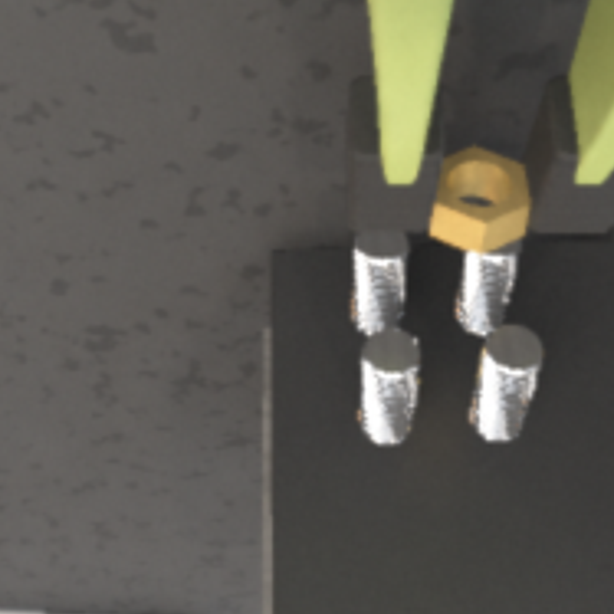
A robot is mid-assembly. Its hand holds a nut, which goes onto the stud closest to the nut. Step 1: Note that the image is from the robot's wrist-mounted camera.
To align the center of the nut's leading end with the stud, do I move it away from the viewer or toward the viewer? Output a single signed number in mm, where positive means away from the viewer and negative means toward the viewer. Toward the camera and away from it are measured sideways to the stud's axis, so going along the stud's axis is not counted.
2.0
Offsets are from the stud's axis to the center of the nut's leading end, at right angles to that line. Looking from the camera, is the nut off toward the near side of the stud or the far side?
Near side
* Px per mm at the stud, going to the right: 9.2
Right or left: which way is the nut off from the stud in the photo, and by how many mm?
Left, 2.5 mm
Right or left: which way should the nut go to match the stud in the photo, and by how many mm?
Right, 2.5 mm
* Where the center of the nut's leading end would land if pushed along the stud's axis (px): [468, 248]
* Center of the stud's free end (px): [494, 238]
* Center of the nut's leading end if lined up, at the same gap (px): [500, 207]
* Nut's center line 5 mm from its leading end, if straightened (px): [479, 186]
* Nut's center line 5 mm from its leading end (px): [479, 184]
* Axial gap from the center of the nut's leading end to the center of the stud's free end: 5.5 mm
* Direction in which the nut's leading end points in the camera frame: [0.01, 0.71, 0.71]
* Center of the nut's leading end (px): [474, 217]
